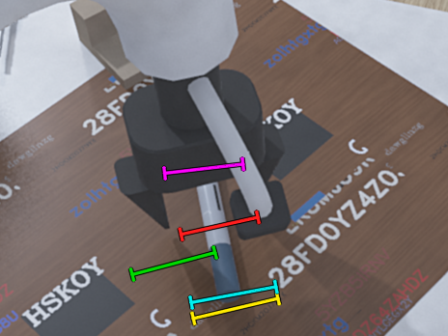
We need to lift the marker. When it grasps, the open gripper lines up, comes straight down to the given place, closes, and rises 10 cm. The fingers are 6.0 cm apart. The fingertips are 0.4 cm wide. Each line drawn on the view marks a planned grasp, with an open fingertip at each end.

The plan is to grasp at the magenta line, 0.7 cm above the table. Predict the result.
It's held firmly, and lifts cleanly.
